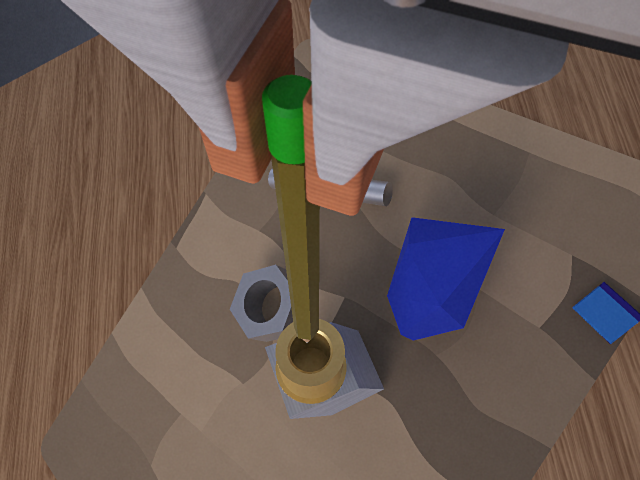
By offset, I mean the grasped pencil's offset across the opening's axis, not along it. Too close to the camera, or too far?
Too far.

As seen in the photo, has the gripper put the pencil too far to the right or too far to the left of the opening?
It has put it too far to the left.
